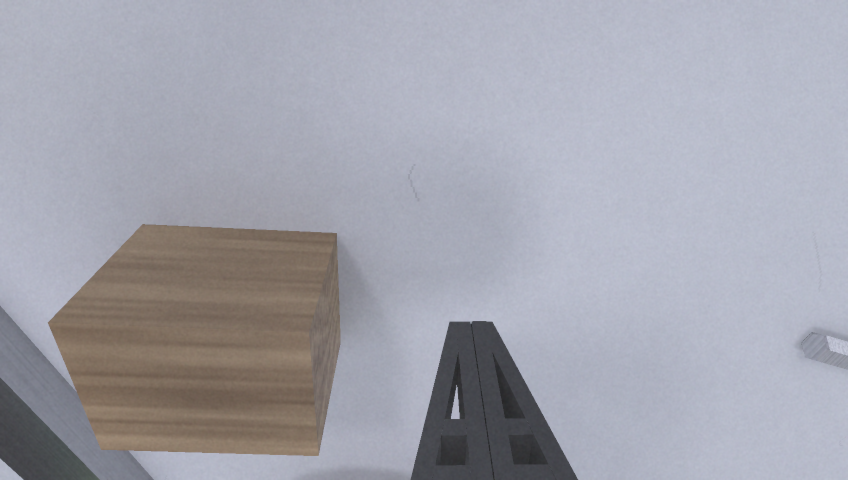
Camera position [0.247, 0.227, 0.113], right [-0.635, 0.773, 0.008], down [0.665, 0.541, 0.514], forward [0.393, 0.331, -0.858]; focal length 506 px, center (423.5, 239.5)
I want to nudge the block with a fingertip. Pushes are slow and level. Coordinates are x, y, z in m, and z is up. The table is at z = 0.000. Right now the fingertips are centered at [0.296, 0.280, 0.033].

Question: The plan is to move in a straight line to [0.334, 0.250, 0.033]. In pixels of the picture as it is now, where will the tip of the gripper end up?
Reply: [249, 371]

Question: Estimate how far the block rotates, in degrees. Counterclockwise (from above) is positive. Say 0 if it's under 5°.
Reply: 0
